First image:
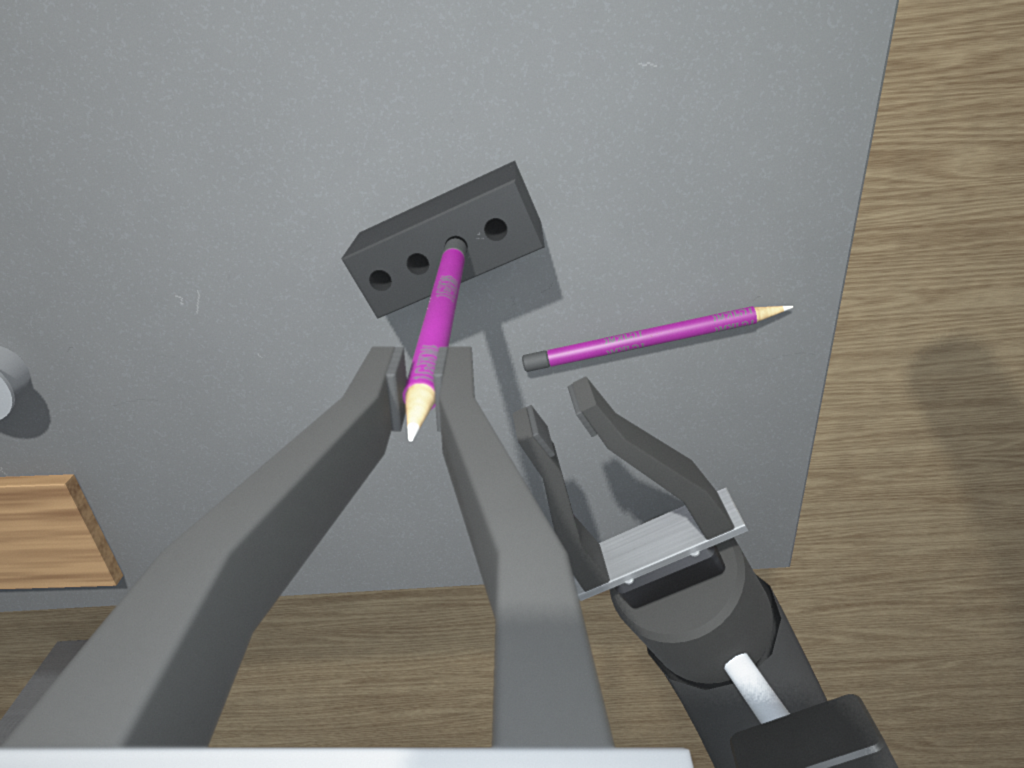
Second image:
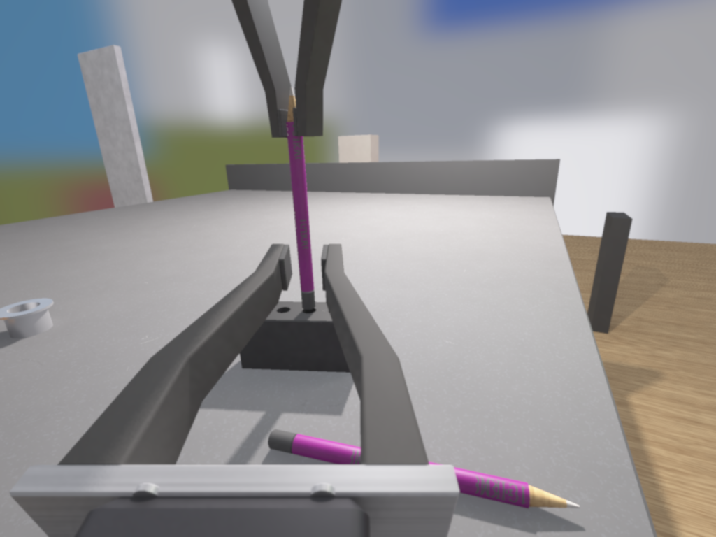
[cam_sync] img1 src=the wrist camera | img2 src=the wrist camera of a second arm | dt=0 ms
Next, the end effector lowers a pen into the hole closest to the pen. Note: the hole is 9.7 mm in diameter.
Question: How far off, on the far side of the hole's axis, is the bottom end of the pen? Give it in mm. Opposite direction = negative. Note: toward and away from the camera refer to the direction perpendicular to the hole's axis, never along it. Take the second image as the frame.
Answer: 0.0
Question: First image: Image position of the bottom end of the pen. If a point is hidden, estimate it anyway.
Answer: (455, 248)
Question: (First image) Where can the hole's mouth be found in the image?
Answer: (456, 247)
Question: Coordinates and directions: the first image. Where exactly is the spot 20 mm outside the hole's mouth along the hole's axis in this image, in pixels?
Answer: (452, 263)
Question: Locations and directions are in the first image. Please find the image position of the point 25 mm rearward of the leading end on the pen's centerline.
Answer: (450, 269)
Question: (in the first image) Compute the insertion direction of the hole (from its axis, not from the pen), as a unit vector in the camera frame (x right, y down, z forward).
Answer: [0.00, -0.50, 0.86]
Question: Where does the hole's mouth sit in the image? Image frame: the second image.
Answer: (309, 310)
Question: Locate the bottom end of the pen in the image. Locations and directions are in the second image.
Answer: (309, 307)
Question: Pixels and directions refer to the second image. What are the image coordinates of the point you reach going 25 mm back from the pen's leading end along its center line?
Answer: (306, 273)
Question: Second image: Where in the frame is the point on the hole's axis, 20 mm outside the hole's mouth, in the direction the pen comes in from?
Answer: (307, 283)
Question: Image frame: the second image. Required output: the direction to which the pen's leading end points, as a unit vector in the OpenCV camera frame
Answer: [0.03, 0.95, 0.31]
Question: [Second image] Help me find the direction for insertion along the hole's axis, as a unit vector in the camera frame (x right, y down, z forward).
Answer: [0.03, 0.95, 0.31]
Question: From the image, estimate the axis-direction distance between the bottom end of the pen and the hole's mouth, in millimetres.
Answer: 1.9 mm
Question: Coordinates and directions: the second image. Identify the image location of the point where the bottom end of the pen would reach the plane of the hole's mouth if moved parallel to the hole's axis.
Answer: (309, 310)
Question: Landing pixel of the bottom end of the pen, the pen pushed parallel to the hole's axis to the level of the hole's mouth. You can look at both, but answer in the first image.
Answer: (456, 247)
